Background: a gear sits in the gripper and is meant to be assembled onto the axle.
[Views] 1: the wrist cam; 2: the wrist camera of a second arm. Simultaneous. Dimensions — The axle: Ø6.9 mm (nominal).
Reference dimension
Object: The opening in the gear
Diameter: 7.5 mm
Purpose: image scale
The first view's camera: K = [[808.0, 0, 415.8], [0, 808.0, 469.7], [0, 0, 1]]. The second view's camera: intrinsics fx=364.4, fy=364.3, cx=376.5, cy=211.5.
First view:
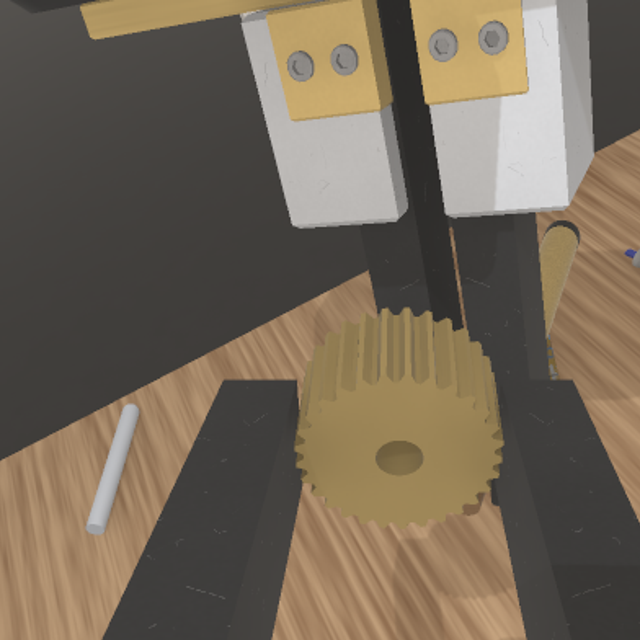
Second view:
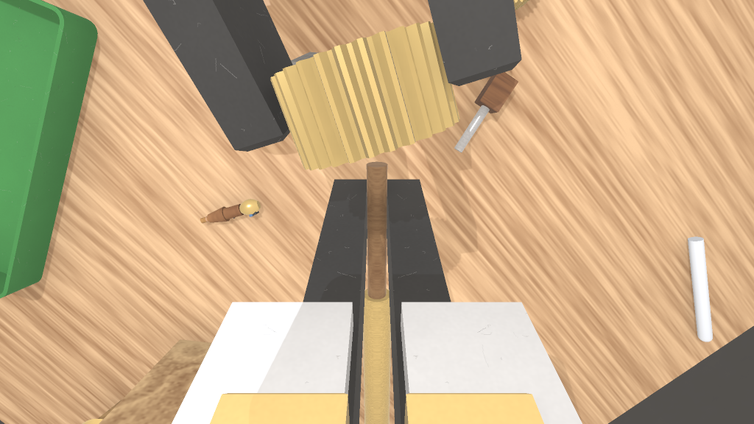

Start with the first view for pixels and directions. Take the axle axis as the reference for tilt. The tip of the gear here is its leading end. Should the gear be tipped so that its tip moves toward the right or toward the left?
Its tip should move toward the right.
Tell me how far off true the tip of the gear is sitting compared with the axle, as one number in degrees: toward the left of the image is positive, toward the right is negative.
17°
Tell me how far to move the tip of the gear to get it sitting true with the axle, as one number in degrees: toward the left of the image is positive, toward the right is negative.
-17°
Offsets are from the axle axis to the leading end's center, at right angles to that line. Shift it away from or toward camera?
Away
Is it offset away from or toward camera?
Toward
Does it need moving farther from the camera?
Yes.
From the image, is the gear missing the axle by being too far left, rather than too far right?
Yes
